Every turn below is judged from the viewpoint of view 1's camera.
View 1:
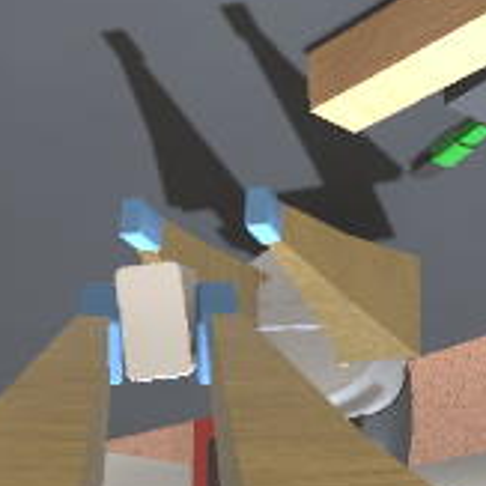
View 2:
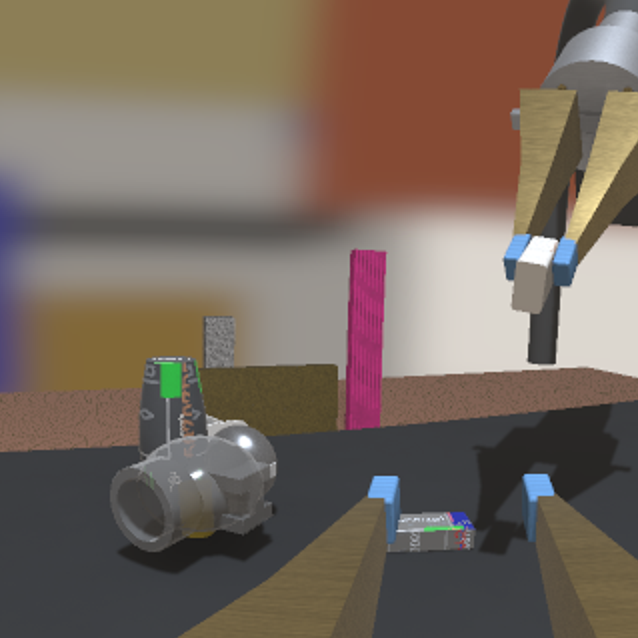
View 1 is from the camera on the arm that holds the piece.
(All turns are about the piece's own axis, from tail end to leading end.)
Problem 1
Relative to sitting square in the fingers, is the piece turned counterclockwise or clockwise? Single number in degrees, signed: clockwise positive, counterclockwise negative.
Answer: -6.5
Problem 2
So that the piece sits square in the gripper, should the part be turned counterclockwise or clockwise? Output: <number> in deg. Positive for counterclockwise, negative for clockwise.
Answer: -6.5
